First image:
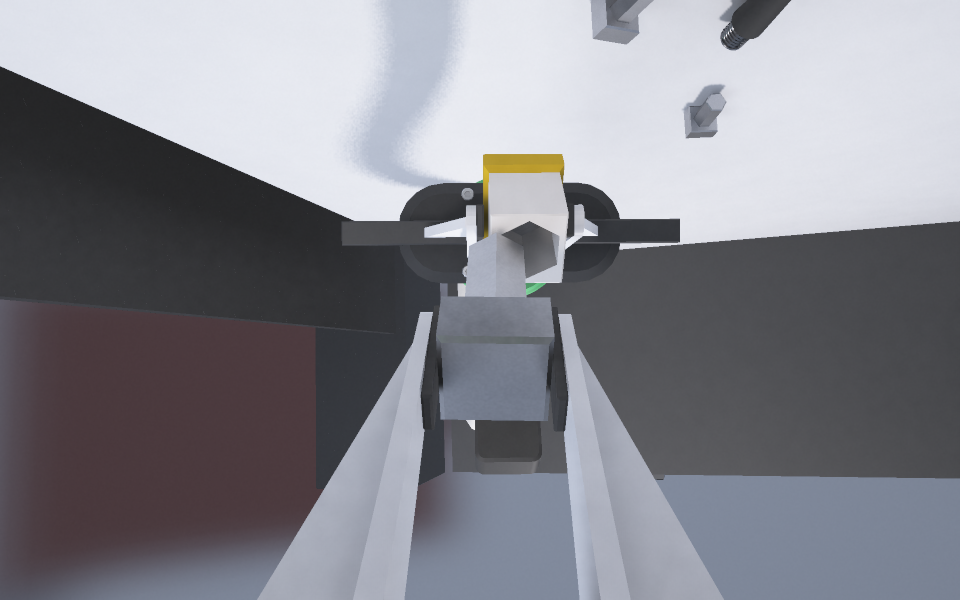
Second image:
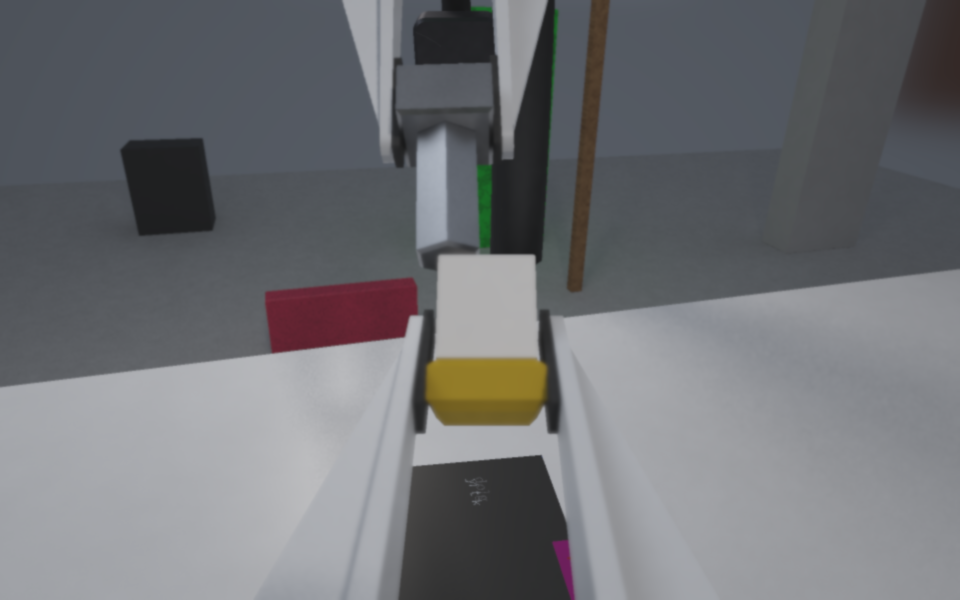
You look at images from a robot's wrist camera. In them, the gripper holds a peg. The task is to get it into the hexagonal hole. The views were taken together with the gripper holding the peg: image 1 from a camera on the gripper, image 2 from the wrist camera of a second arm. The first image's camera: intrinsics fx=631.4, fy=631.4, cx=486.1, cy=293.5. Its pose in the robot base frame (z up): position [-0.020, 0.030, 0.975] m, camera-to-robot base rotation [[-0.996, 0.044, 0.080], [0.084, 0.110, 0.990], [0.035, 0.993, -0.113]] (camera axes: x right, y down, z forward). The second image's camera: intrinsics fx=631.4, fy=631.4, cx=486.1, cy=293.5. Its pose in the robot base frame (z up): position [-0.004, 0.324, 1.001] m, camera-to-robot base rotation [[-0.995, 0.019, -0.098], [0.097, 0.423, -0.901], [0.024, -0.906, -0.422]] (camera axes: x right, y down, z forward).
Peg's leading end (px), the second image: (449, 260)
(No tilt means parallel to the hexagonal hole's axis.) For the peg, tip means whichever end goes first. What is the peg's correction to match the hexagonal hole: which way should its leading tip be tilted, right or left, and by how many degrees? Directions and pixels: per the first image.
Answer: Left, 2 degrees
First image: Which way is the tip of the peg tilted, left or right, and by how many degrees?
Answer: Right, 2 degrees
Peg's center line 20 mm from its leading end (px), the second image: (448, 185)
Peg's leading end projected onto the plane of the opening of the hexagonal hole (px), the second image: (448, 273)
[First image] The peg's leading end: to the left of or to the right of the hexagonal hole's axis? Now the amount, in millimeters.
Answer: Left, 8.4 mm
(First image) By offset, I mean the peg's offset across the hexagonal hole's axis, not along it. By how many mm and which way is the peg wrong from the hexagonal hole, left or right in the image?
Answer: 8.4 mm left
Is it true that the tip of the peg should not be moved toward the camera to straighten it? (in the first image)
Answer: No
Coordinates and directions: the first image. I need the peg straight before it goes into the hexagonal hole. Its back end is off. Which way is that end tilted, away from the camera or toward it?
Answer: Toward the camera.
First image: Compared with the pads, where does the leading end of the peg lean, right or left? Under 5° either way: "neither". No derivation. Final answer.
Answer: neither
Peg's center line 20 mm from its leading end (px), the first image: (495, 302)
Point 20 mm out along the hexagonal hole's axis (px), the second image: (486, 193)
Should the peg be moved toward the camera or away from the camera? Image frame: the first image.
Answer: away from the camera
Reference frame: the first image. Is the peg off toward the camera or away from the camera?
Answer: toward the camera
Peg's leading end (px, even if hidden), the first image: (496, 257)
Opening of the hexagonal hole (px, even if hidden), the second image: (486, 273)
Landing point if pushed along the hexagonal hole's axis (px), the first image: (495, 250)
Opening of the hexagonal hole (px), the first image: (527, 250)
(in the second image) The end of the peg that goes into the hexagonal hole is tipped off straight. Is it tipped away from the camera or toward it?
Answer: toward
